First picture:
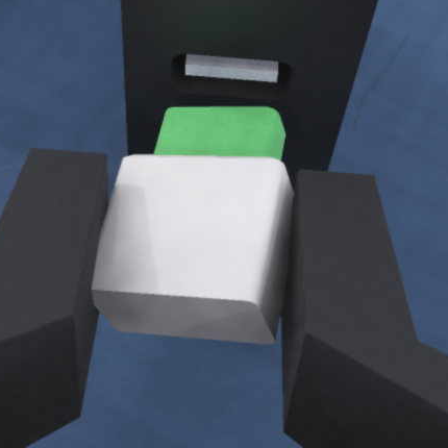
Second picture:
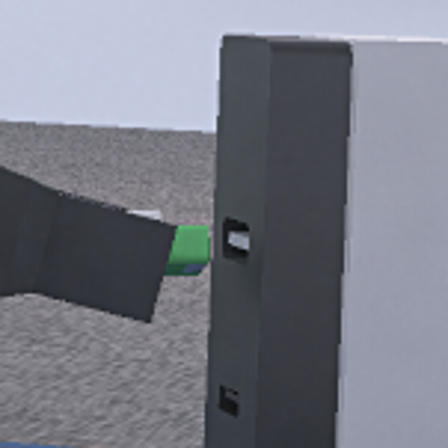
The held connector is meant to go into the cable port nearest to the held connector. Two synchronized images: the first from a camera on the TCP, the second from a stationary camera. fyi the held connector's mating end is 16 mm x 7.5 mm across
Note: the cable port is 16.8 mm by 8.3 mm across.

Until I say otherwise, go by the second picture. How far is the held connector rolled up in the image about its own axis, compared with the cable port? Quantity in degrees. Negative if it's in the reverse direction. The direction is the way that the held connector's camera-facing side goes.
17.9

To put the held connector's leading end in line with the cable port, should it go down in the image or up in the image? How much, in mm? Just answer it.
2 mm up

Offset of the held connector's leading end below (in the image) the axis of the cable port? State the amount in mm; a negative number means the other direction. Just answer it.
2

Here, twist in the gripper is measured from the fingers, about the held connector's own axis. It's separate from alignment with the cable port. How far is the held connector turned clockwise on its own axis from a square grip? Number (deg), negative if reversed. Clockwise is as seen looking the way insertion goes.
-18.0

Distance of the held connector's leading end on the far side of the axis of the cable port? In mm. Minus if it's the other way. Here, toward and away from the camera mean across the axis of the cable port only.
1

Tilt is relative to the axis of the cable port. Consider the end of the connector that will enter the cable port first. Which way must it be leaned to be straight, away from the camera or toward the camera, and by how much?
Away from the camera, 7.9°

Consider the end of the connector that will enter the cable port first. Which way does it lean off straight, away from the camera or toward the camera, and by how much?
Toward the camera, 7.9°
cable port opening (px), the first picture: (231, 77)
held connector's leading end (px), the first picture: (225, 122)
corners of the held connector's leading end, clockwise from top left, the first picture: (162, 105), (277, 105), (287, 139), (178, 137)
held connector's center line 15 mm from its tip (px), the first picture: (203, 217)
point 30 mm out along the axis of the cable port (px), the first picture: (219, 271)
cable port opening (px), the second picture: (235, 241)
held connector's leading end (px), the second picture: (203, 250)
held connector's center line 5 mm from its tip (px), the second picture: (178, 250)
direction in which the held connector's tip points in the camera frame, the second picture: [0.99, 0.00, 0.10]
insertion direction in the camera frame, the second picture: [0.97, 0.03, 0.23]
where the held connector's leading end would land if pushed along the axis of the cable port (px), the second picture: (234, 251)
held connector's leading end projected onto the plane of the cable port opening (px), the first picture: (227, 86)

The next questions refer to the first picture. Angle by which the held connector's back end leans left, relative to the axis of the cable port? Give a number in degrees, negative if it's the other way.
7.7

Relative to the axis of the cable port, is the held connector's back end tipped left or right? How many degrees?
7.7 degrees left
